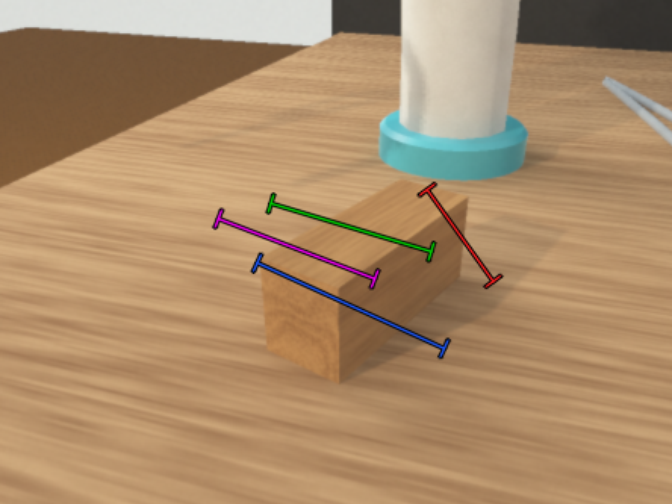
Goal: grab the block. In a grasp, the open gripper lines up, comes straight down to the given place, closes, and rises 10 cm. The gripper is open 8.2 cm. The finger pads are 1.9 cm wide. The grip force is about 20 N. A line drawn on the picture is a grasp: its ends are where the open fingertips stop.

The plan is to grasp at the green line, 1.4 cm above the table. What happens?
A finger hits the block on the way in.
